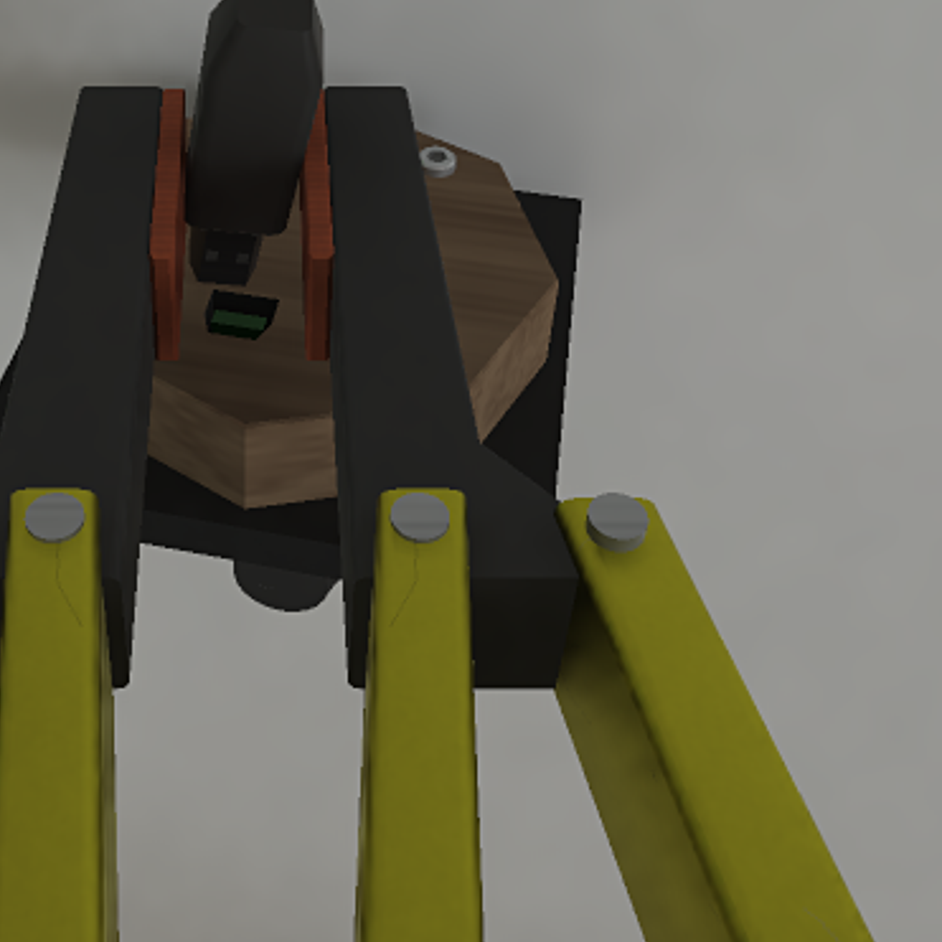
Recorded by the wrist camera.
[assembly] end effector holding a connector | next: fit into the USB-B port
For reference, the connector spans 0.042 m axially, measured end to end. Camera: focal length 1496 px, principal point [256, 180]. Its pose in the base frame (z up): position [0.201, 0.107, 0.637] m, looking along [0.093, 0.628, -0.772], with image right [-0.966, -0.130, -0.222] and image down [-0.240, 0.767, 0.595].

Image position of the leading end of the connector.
[222, 260]
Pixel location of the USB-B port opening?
[239, 315]
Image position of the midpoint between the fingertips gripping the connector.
[243, 139]
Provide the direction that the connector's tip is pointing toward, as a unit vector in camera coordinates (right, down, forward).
[-0.14, 0.63, 0.77]
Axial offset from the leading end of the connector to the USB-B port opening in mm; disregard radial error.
7.0 mm
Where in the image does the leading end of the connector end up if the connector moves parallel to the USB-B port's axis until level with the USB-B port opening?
[223, 303]
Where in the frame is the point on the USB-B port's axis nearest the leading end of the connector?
[238, 271]
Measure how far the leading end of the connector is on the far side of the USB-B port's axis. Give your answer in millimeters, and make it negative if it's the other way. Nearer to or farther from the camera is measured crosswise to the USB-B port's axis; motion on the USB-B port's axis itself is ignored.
2.0
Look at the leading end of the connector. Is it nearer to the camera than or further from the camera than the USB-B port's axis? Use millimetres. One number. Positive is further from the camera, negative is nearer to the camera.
2.0
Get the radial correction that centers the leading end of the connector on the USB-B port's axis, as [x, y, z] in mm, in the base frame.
[-2.4, -0.3, 1.5]
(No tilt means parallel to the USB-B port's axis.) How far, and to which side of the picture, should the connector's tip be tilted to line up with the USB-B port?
7.6° to the right
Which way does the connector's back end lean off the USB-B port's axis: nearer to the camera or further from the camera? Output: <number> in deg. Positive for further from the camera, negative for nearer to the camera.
-13.2
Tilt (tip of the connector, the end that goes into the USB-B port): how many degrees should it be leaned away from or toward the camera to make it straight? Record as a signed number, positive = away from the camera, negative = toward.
-13.2°
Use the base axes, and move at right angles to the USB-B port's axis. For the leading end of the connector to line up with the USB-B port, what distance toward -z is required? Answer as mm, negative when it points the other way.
-1.5
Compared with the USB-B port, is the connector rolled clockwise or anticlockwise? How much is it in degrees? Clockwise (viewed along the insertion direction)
Anticlockwise, 12.8°
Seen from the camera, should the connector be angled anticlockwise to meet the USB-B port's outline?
No
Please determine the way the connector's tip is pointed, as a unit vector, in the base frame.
[0.05, 0.98, -0.19]
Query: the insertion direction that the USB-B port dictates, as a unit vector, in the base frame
[-0.13, 0.99, 0.00]
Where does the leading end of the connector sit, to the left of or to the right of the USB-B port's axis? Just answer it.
Left
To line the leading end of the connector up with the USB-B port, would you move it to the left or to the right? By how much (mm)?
Right, 1.9 mm
